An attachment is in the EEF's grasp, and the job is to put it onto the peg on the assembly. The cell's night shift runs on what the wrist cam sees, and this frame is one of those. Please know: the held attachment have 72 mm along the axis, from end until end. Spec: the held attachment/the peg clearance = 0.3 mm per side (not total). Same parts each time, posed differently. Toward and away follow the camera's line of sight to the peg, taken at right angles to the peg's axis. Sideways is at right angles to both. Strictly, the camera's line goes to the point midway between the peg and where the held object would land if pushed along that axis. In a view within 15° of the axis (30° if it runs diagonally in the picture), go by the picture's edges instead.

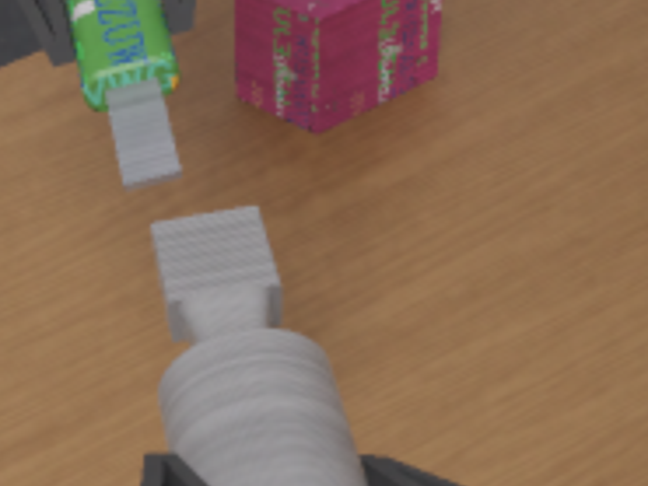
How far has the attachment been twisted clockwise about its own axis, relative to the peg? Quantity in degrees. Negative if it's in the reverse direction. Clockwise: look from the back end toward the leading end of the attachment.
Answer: 6

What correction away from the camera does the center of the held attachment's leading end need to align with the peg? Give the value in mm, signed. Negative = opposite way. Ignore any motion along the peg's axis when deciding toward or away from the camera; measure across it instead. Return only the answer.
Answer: 0

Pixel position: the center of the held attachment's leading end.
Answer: [205, 233]

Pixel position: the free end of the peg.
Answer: [153, 181]

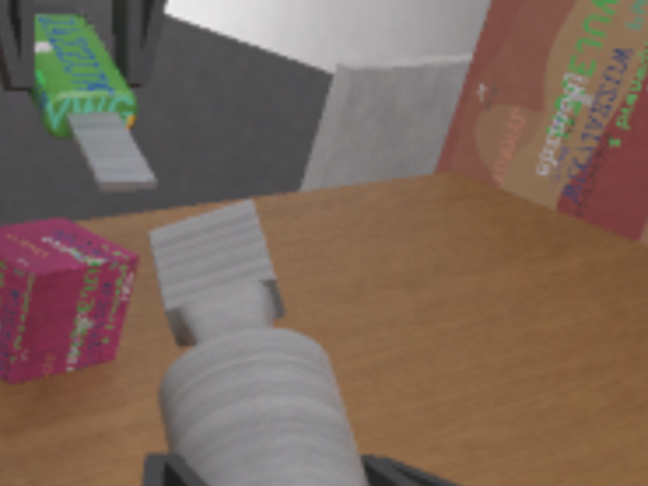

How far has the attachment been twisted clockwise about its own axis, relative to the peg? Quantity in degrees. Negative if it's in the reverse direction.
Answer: -25

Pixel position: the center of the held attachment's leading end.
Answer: [205, 233]

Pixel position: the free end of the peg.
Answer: [128, 185]

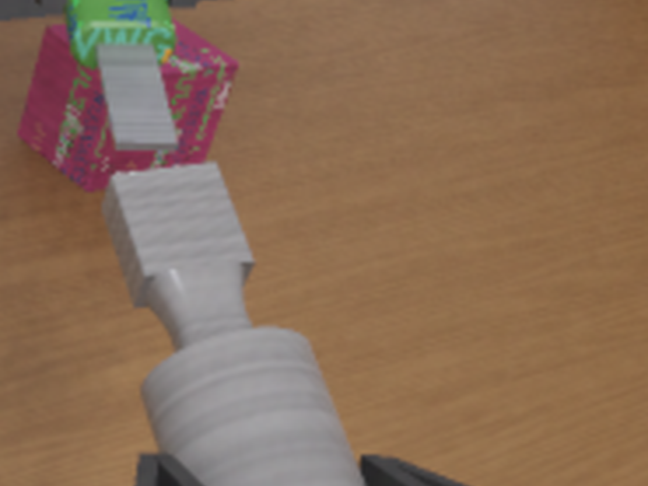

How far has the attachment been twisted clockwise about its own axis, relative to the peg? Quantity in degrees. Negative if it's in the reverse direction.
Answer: 0

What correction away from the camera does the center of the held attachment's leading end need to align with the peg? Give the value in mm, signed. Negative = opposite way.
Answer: -1

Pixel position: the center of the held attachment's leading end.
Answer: [157, 184]

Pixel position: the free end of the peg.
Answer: [146, 146]

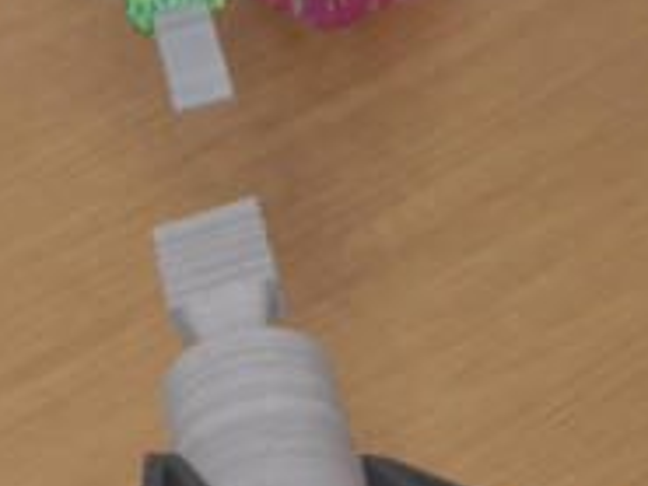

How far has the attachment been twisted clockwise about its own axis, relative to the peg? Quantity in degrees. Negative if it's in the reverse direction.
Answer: -5

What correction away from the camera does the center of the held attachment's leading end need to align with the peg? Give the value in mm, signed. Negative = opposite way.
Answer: -4

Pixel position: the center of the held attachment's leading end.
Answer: [209, 230]

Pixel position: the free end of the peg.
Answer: [205, 106]

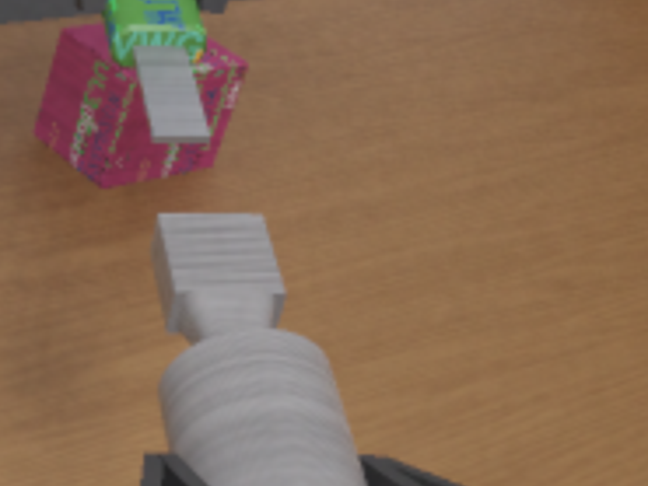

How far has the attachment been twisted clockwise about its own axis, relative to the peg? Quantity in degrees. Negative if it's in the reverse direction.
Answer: 0

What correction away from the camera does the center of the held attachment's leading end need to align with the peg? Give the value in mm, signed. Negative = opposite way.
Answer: 0

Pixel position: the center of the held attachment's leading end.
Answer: [205, 233]

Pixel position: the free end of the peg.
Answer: [181, 139]

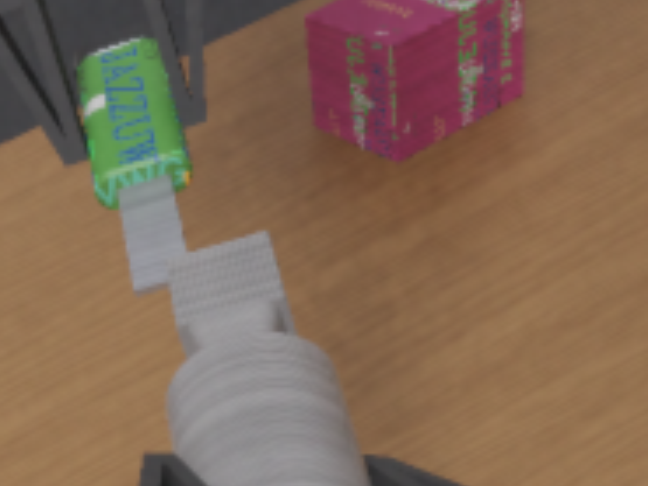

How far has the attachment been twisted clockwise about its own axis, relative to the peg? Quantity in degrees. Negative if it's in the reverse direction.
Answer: 1

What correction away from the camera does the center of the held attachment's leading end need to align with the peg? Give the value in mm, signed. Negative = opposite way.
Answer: 2

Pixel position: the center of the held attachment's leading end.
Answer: [221, 264]

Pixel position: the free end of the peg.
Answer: [163, 285]

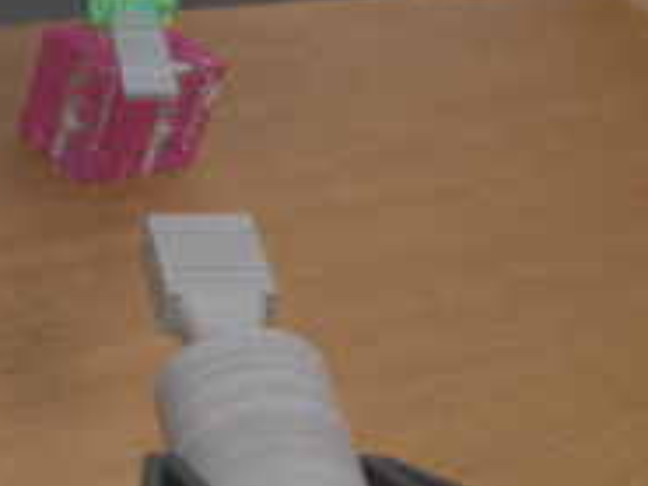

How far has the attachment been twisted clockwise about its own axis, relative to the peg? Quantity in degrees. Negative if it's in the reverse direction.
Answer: -1

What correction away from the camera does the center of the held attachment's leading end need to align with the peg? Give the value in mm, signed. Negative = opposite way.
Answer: 3

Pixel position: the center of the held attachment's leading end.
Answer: [194, 234]

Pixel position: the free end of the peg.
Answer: [152, 96]

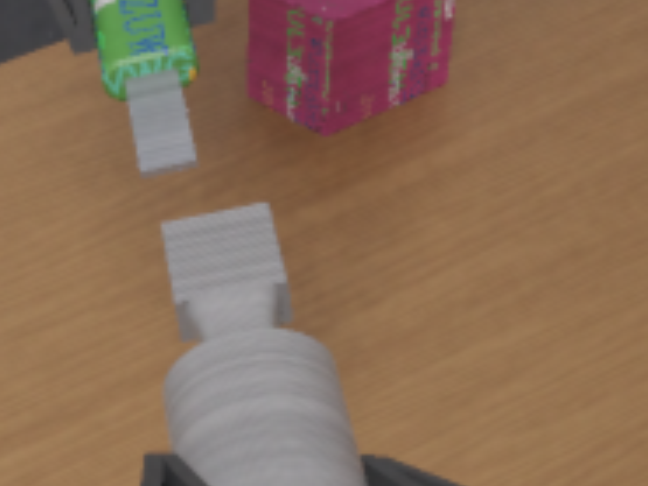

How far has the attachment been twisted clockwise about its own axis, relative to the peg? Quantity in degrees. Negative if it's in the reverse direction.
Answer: 0

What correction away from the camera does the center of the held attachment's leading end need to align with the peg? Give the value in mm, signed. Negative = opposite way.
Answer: 3

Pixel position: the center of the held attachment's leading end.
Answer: [217, 231]

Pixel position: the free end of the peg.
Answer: [169, 169]
